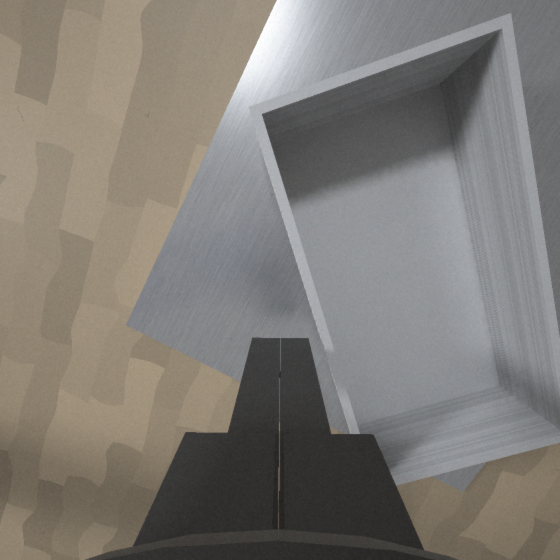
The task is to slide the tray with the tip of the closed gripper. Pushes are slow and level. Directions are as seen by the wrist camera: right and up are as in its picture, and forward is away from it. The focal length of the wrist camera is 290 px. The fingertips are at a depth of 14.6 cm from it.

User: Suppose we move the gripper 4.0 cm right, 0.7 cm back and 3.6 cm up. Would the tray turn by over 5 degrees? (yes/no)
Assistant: yes

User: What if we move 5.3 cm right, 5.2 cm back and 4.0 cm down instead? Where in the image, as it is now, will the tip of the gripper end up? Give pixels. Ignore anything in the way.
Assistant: (444, 511)

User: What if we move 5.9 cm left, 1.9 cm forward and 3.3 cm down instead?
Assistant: (175, 399)

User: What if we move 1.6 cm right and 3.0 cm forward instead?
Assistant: (306, 337)

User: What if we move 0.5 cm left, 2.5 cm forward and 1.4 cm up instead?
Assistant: (271, 315)

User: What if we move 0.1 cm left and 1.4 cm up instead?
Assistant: (278, 320)
